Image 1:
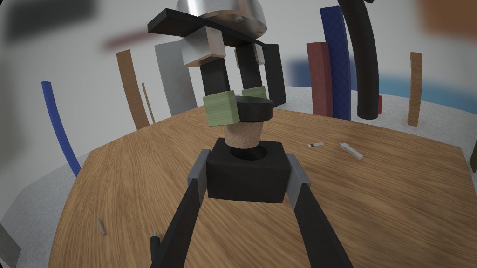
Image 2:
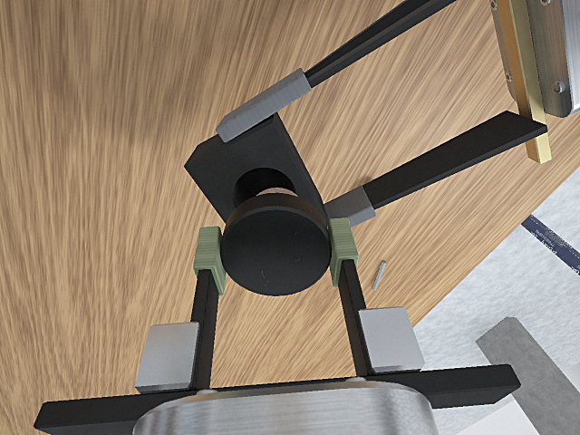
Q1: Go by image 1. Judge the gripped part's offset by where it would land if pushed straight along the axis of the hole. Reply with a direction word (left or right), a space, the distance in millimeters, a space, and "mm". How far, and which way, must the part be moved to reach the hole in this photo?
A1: right 6 mm
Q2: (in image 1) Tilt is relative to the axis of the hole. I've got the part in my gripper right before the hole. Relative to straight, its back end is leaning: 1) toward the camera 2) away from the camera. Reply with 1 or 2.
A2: 2
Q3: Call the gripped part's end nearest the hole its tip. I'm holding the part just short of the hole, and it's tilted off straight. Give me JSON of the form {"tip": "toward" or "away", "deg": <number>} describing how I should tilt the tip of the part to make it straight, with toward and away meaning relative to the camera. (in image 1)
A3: {"tip": "away", "deg": 2.5}
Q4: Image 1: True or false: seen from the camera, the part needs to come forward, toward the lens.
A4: False
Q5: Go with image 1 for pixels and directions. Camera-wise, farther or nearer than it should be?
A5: Nearer
